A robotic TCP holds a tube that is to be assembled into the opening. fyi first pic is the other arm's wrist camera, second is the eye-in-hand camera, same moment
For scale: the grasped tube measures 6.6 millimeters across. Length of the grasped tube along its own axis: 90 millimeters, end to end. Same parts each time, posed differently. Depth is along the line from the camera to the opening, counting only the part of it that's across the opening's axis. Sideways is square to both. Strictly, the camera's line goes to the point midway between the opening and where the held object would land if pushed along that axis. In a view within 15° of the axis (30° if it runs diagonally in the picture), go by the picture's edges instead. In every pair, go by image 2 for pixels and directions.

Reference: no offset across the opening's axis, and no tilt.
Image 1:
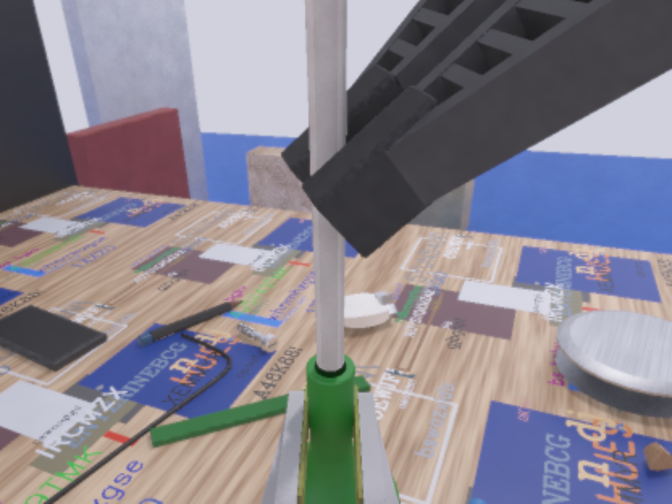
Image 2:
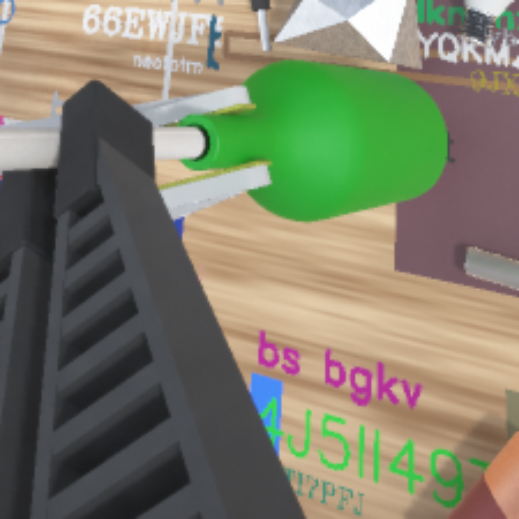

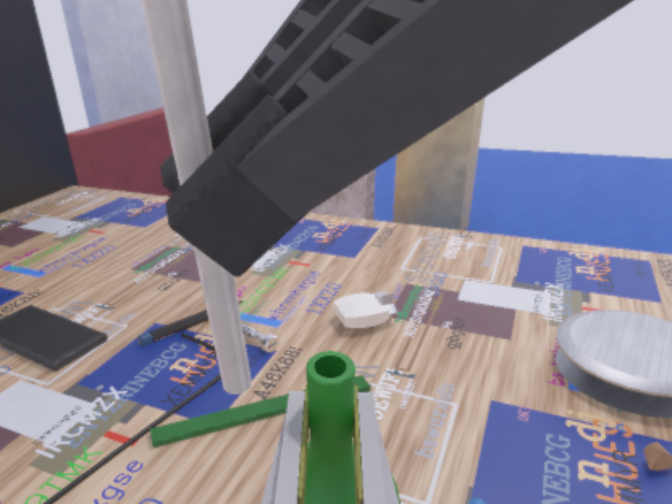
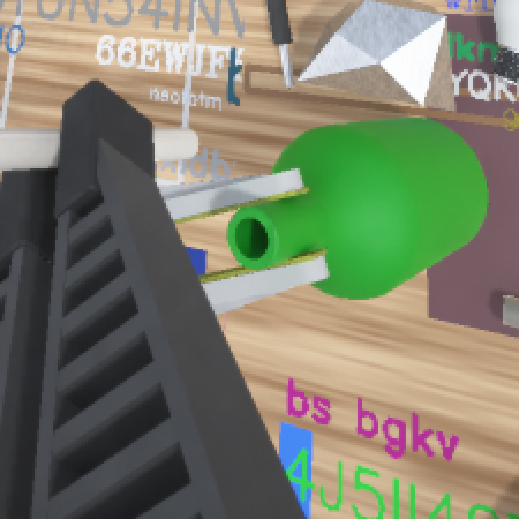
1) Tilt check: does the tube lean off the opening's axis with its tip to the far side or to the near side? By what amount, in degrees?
1 degree to the far side

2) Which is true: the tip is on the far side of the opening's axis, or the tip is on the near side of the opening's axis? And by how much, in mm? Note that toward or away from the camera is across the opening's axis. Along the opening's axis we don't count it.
9.9 mm to the far side
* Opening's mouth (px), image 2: (251, 238)
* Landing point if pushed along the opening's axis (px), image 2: (192, 142)

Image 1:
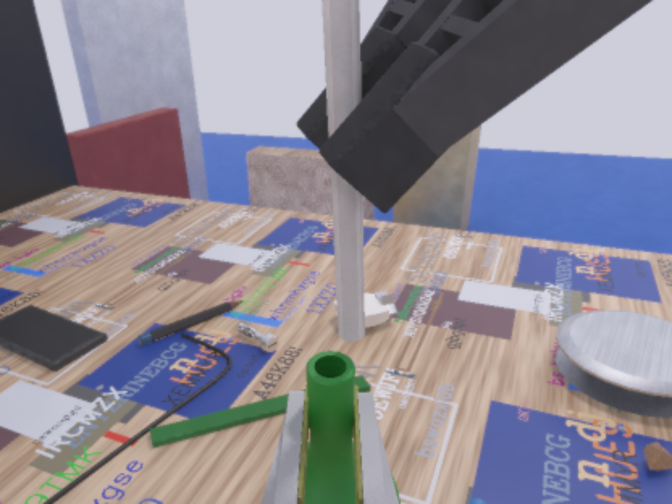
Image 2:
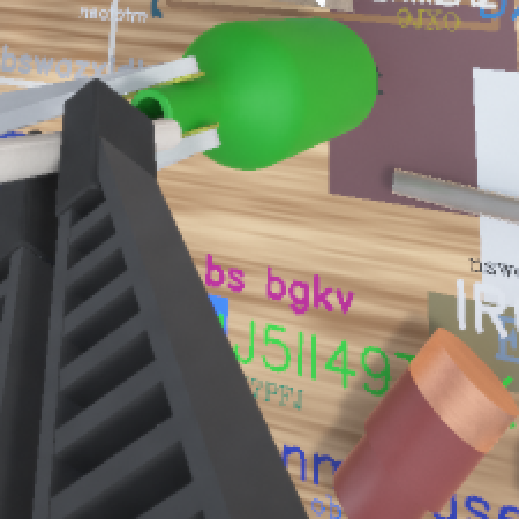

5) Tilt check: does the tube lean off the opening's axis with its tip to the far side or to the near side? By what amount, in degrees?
5 degrees to the far side

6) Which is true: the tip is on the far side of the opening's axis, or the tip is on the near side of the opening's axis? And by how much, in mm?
6.7 mm to the near side
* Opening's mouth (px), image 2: (149, 114)
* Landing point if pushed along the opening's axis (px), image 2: (178, 130)

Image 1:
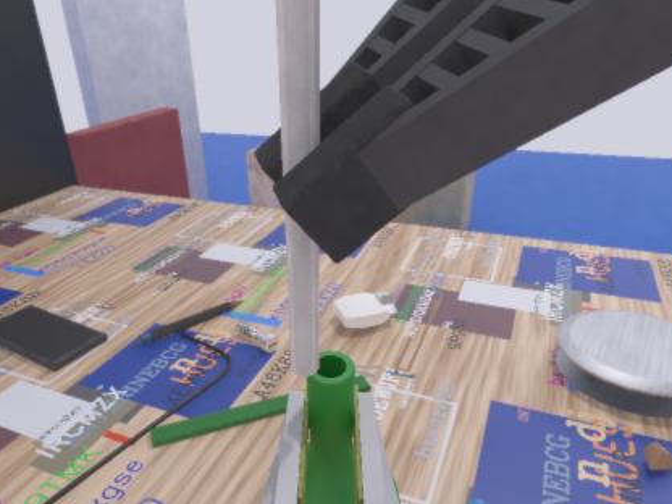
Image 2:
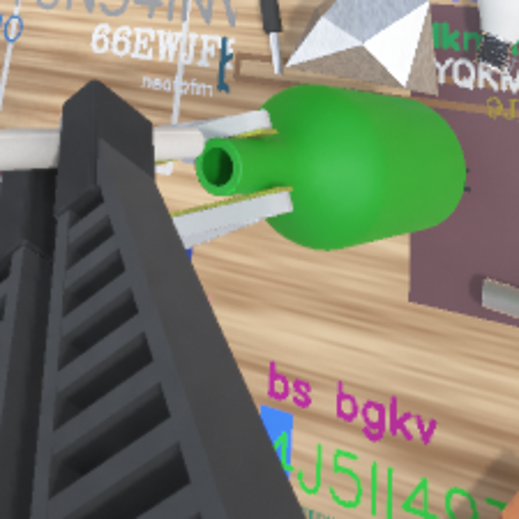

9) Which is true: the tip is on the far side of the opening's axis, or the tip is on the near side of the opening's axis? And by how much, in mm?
4.6 mm to the far side
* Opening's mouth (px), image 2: (217, 166)
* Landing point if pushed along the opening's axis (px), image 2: (198, 142)

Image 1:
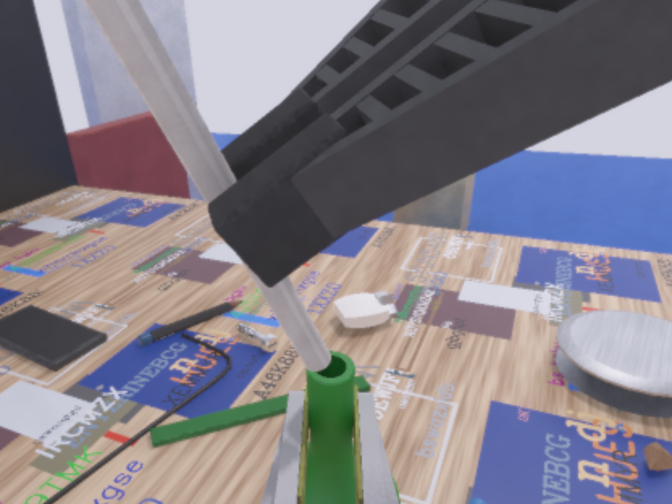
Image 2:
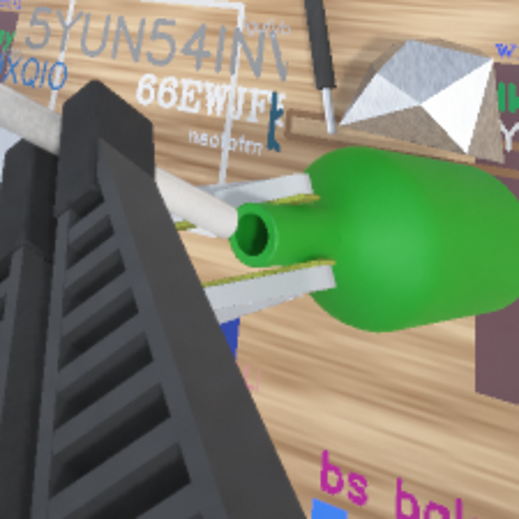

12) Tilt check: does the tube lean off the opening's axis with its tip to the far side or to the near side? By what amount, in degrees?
11 degrees to the near side

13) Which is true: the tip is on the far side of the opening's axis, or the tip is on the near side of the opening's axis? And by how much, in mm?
3.3 mm to the far side
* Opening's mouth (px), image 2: (251, 234)
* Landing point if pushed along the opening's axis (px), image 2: (237, 221)
